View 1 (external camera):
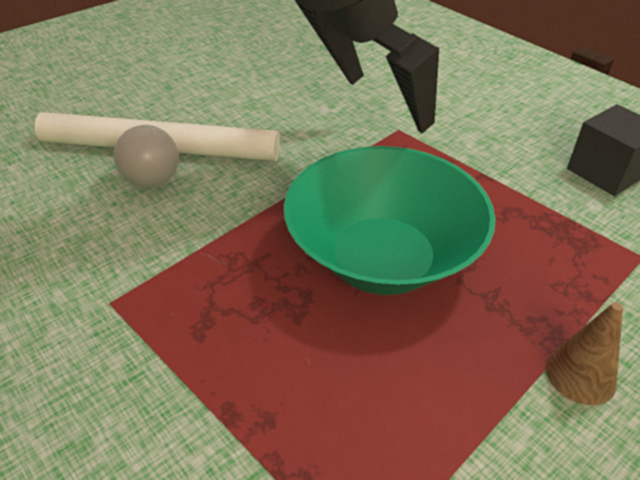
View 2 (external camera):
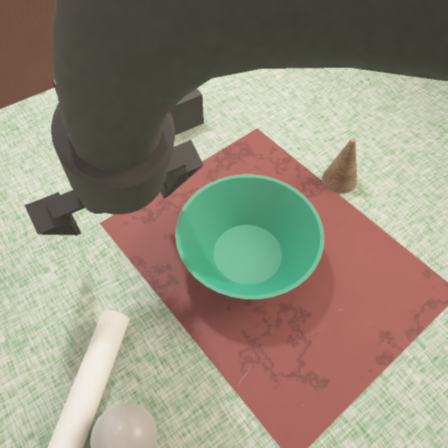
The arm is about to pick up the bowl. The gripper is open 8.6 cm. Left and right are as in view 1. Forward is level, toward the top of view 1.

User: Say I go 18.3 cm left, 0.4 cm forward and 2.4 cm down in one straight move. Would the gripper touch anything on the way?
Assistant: No.
